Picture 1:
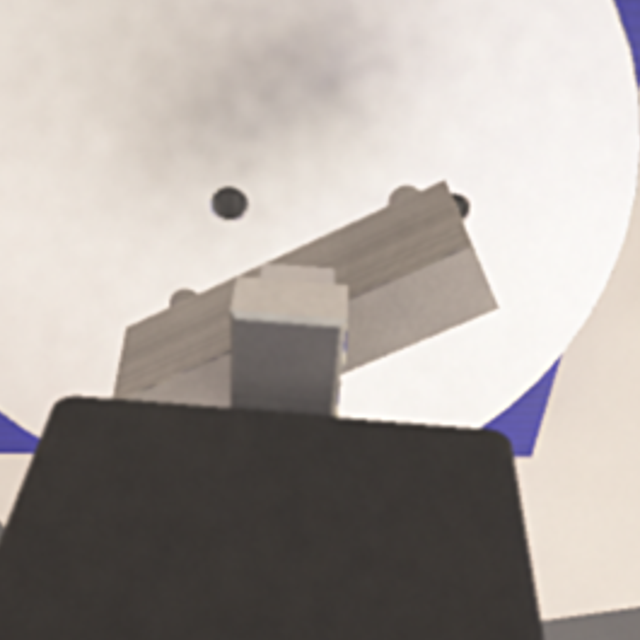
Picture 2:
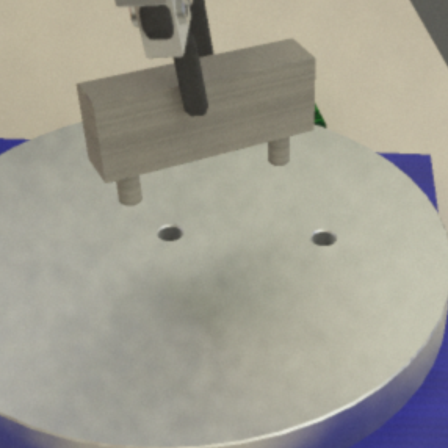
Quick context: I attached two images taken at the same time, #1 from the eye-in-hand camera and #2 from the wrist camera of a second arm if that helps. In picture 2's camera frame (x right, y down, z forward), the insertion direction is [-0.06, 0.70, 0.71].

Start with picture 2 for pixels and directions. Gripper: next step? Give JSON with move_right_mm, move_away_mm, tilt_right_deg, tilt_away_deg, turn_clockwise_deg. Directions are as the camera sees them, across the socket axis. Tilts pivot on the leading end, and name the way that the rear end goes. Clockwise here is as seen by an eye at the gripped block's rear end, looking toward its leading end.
{"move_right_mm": 10.7, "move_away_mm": -1.3, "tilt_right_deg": 0, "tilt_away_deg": -1, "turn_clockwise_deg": 29}
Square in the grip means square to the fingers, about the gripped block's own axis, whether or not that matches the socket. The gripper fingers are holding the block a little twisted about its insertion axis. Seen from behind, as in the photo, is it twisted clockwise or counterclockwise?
Counterclockwise
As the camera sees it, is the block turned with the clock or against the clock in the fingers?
against
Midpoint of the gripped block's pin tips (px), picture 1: [291, 252]
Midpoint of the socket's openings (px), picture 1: [341, 207]
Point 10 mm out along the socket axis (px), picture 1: [345, 231]
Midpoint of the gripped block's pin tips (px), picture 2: [207, 180]
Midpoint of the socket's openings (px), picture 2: [247, 235]
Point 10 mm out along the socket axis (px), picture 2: [246, 207]
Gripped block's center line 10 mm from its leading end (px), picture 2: [205, 149]
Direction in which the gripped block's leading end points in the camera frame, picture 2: [-0.05, 0.71, 0.70]
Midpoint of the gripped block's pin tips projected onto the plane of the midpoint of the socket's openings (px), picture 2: [210, 233]
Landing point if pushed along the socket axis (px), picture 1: [288, 205]
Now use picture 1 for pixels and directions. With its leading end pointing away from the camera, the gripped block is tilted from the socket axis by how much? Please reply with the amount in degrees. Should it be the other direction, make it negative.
0.9
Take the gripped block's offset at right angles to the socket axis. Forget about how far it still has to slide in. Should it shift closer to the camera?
No
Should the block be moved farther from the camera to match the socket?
Yes
